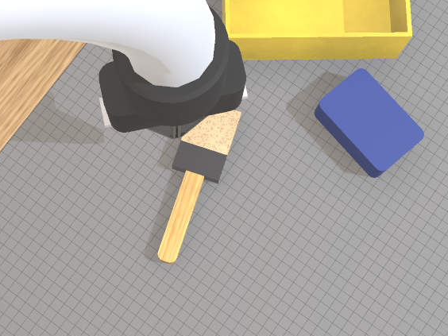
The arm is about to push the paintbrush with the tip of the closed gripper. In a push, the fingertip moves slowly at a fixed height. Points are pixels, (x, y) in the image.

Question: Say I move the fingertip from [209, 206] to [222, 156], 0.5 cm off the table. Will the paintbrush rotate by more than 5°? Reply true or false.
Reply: true
